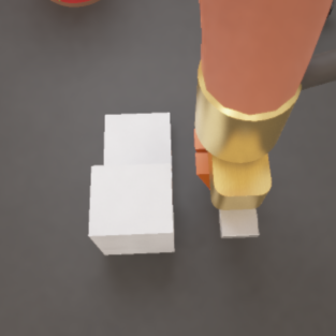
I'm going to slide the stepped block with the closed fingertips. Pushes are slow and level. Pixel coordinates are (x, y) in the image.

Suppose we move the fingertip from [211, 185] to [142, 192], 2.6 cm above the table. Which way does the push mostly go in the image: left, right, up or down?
left

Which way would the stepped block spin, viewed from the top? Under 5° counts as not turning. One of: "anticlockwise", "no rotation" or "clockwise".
no rotation
